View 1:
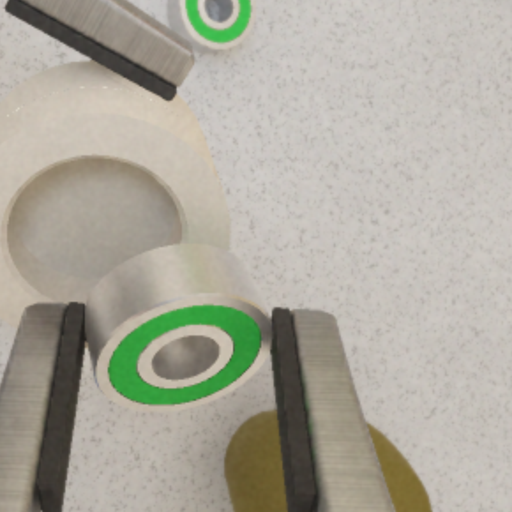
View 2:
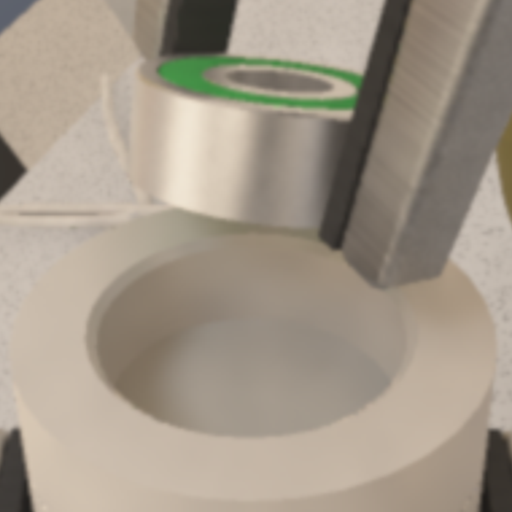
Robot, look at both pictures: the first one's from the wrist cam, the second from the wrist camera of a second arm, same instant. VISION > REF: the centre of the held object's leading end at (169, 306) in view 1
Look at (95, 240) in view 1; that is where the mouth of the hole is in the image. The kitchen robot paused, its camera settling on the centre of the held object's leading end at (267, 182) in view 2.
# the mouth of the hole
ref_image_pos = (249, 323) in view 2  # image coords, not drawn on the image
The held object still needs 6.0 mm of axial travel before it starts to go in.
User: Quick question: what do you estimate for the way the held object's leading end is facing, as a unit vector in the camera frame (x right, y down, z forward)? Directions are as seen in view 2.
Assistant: [-0.09, 0.95, 0.31]

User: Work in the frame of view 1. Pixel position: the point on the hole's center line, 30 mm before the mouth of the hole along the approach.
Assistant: (96, 373)

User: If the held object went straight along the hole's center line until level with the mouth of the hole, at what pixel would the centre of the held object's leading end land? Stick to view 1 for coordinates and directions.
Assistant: (165, 283)

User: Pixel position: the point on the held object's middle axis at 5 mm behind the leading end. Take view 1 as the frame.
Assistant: (177, 333)

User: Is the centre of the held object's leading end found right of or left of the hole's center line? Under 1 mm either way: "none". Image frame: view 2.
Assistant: Right

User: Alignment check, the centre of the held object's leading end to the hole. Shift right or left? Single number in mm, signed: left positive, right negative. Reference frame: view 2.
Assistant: 1.8

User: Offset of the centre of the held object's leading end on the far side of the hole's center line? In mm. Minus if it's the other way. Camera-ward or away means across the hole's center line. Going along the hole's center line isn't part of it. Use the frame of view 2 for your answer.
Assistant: 13.5

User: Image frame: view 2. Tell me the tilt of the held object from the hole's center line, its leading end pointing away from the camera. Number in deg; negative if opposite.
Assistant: -15

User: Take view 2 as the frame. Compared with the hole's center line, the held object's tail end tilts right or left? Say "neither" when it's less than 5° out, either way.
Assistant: Right

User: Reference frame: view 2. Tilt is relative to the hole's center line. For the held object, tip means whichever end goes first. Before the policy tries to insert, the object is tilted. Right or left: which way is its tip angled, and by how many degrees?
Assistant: Left, 7 degrees

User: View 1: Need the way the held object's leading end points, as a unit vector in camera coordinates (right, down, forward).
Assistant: [-0.21, -0.64, 0.74]

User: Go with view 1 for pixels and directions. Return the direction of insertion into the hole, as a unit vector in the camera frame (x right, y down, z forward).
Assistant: [-0.06, -0.45, 0.89]

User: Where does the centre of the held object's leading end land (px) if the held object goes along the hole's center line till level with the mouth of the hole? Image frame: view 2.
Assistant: (268, 236)

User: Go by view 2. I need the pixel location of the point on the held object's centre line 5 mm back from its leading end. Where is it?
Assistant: (273, 129)

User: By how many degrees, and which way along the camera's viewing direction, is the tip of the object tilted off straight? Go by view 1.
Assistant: 14° toward the camera
